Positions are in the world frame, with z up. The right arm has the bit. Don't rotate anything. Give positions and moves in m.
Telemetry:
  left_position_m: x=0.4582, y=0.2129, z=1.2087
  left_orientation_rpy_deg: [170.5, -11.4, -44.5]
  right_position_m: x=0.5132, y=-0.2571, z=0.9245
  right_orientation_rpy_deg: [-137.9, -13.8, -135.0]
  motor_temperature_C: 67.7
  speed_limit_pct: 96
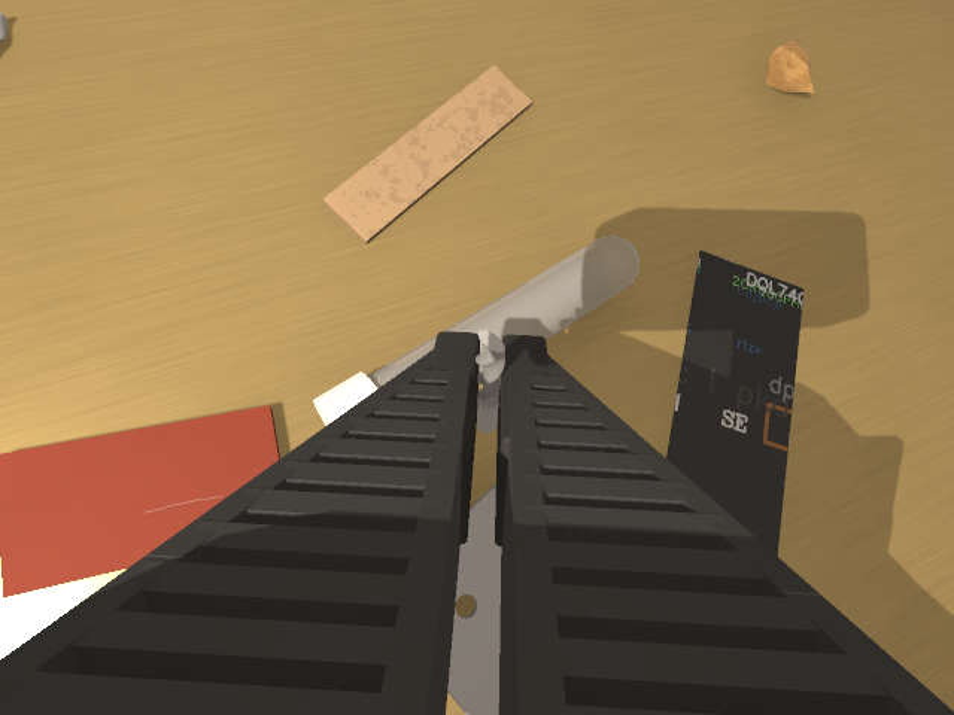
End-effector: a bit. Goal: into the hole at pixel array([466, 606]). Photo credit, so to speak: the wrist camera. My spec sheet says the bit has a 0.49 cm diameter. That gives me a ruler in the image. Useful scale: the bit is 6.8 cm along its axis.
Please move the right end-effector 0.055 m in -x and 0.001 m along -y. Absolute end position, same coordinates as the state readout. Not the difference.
x=0.4582, y=-0.2581, z=0.9245
